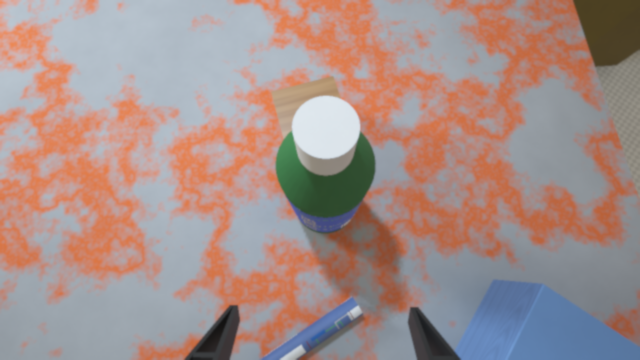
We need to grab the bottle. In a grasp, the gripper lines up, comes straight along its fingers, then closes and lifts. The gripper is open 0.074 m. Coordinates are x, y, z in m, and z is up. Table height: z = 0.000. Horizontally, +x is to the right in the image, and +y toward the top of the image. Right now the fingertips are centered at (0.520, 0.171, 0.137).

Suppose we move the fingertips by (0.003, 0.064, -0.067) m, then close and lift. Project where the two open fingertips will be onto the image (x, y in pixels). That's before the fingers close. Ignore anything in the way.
(274, 199) and (381, 199)

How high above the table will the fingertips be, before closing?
0.070 m

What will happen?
It's held firmly, and lifts cleanly.
